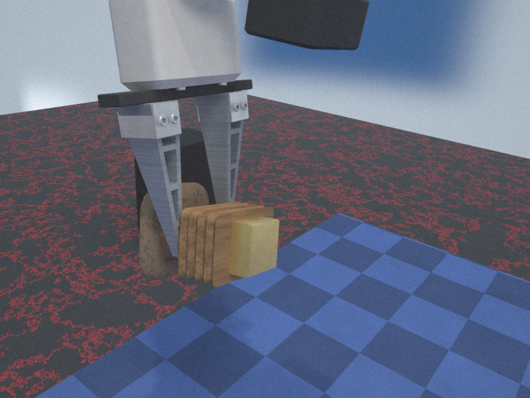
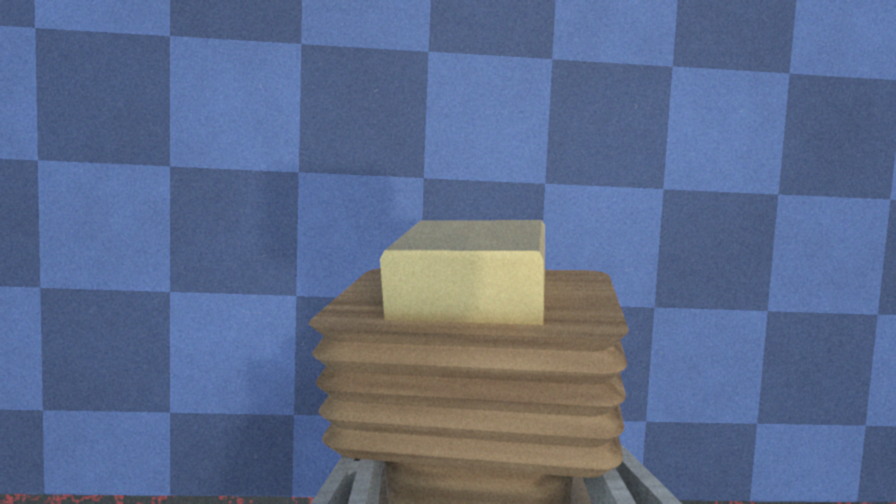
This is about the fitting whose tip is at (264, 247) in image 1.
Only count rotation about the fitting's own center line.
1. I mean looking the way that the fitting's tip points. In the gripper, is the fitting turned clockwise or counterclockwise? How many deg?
12 deg counterclockwise

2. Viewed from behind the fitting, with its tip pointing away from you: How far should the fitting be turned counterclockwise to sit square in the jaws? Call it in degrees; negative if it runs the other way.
-12
